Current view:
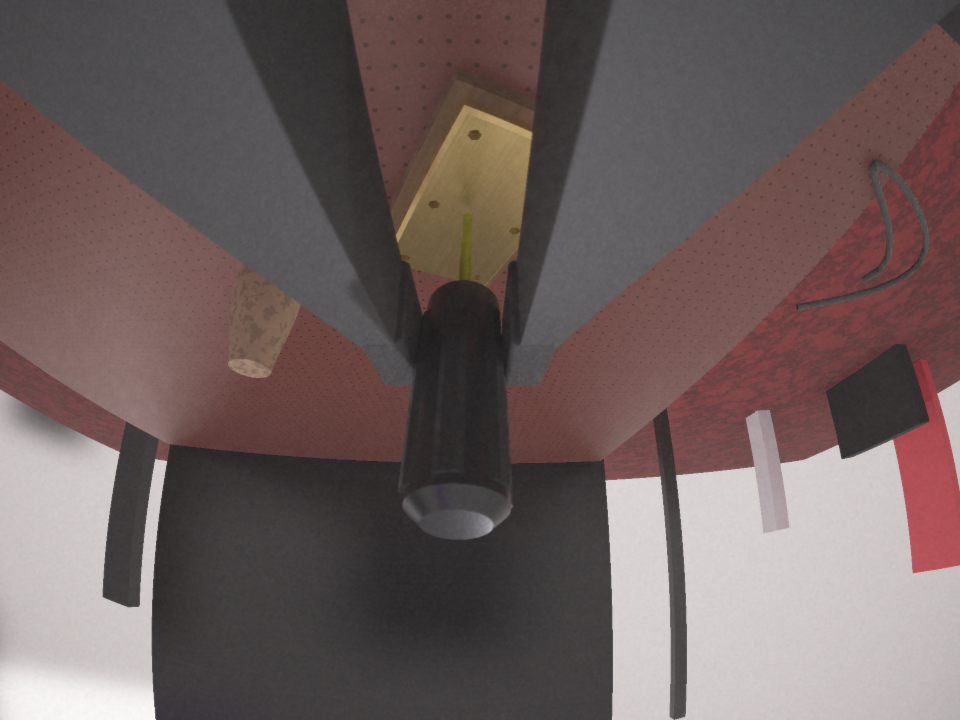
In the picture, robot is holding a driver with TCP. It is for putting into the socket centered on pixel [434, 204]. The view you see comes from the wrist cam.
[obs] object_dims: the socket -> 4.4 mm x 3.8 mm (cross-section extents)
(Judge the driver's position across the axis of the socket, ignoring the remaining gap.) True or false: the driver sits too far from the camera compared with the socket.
True
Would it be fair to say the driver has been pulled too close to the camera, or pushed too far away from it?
pushed
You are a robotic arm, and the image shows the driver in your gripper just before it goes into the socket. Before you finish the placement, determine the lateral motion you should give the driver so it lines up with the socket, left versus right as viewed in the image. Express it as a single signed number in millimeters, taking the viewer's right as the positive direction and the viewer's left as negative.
-12.1 mm
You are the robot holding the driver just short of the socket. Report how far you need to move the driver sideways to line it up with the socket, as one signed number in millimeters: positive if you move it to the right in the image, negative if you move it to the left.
-12.1 mm
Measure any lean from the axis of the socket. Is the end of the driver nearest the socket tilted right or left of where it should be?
right
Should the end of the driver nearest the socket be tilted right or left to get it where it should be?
left
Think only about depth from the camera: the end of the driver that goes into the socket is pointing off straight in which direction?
Away from the camera
